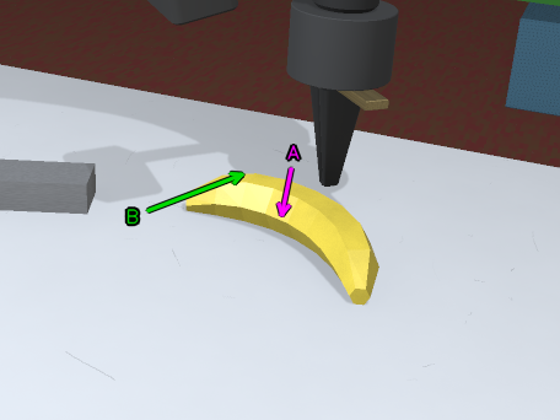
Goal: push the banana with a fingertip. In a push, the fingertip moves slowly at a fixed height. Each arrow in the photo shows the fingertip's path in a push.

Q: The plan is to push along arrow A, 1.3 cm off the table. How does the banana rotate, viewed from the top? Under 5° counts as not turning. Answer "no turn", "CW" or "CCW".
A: CCW
